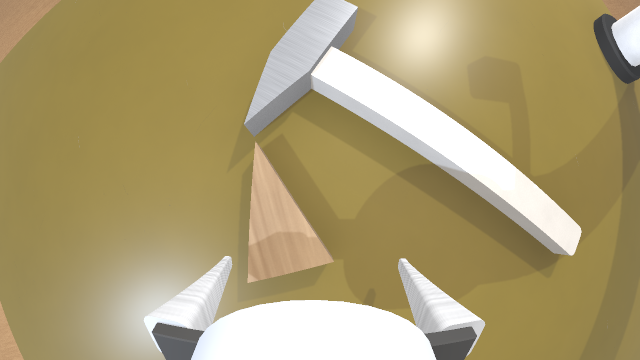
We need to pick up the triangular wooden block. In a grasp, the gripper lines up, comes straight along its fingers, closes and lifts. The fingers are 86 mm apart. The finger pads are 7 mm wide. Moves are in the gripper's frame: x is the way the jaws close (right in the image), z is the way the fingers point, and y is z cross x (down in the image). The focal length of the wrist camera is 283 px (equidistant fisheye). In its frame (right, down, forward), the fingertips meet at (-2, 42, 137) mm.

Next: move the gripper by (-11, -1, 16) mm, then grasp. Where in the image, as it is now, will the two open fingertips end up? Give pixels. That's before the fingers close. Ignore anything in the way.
(220, 243) and (372, 246)

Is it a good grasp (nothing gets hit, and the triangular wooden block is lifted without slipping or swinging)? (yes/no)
yes
